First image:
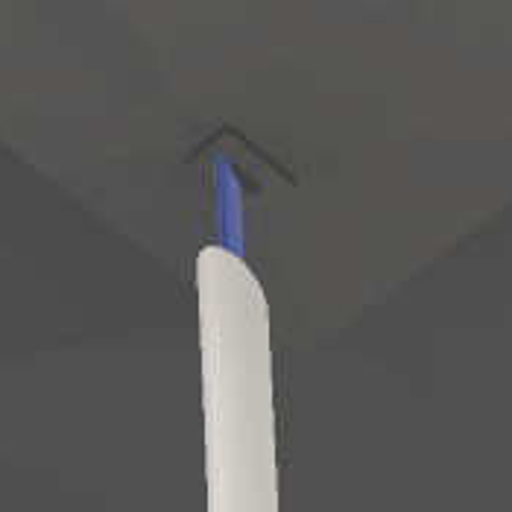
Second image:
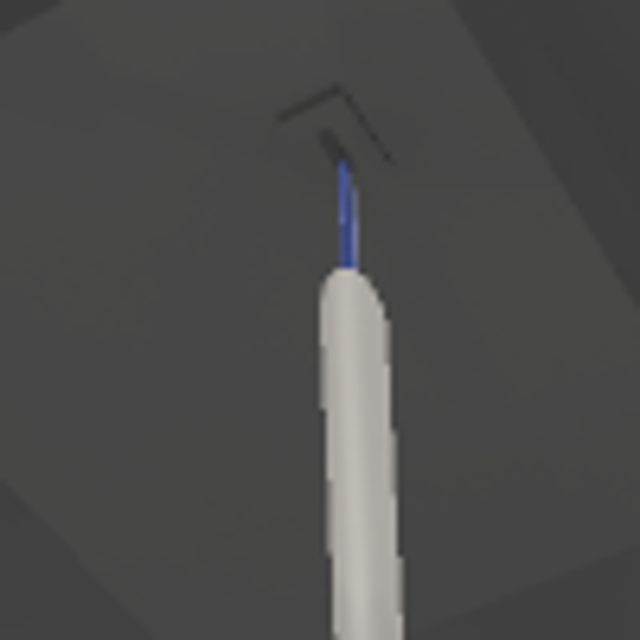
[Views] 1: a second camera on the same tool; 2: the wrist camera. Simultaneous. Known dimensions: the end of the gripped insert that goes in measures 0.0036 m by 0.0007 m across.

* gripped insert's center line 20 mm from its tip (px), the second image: (356, 389)
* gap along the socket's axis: 1 mm
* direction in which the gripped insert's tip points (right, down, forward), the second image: [0.00, -0.72, 0.69]
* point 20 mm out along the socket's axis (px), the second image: (350, 361)
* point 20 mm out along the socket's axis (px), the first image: (244, 344)
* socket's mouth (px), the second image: (336, 152)
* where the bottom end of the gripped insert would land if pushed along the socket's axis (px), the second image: (346, 173)
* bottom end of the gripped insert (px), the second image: (347, 183)
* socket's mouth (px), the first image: (240, 177)
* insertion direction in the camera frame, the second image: [-0.01, -0.74, 0.68]
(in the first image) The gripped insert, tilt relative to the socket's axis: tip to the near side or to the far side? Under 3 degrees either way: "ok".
ok
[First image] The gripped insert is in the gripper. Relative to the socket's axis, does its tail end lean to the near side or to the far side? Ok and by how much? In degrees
far side, 1.1 degrees
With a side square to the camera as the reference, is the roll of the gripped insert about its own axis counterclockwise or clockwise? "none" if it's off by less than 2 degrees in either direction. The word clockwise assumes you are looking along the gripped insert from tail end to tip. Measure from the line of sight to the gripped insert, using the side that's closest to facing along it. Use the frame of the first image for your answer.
counterclockwise
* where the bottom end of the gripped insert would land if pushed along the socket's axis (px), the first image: (227, 163)
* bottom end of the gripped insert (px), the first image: (227, 171)
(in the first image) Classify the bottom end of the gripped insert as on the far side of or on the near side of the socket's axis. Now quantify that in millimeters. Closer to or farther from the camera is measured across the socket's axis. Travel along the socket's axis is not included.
near side, 1 mm
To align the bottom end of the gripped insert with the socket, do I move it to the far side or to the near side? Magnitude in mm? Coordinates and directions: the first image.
far side, 1 mm
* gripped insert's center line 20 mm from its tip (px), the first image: (235, 343)
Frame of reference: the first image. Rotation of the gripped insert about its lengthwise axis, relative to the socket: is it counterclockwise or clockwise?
clockwise
